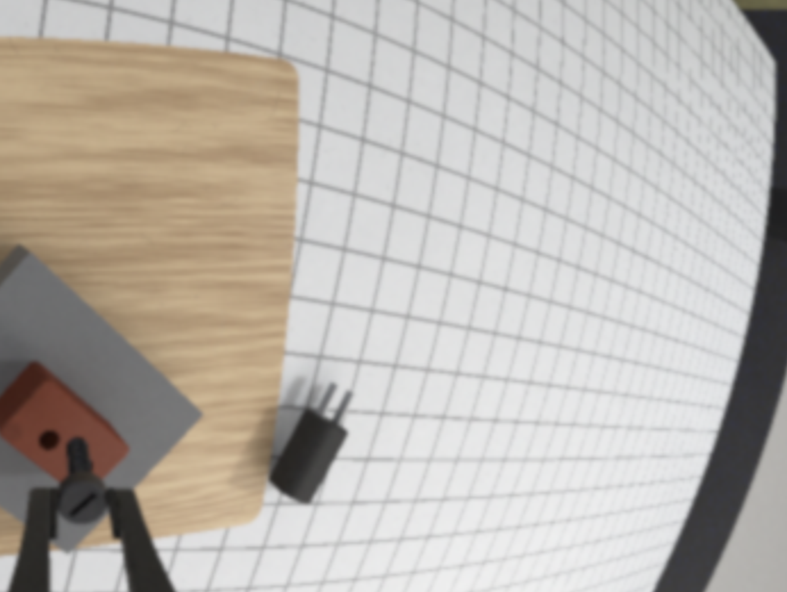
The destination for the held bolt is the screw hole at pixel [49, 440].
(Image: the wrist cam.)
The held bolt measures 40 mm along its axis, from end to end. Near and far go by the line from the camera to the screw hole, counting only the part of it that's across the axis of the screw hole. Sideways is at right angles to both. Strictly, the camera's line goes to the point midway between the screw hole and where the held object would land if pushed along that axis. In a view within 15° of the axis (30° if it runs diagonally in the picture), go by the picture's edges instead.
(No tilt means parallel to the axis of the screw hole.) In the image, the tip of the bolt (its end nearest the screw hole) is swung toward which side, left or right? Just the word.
right
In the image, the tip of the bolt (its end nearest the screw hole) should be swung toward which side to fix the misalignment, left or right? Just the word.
left
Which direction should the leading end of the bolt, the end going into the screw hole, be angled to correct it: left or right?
left
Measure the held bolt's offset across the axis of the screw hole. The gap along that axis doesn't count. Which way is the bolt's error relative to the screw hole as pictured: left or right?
Right
